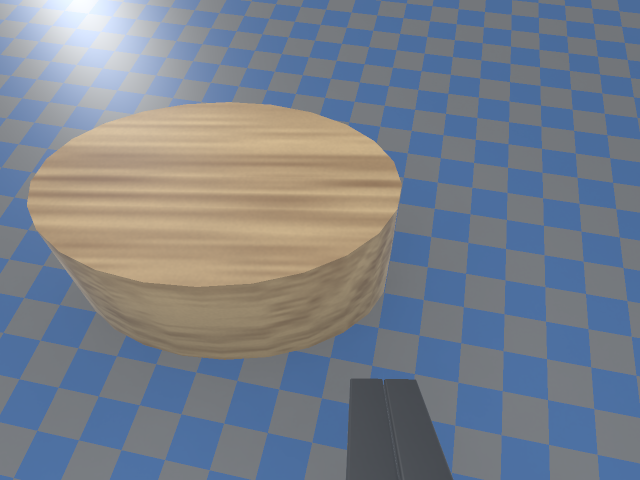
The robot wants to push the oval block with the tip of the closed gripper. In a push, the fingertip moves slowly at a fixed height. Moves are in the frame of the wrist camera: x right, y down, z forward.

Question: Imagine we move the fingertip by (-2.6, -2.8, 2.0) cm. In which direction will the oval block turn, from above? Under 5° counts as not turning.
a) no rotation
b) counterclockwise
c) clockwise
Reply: a

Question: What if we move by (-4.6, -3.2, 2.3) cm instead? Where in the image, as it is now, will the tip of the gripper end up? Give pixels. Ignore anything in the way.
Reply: (179, 248)
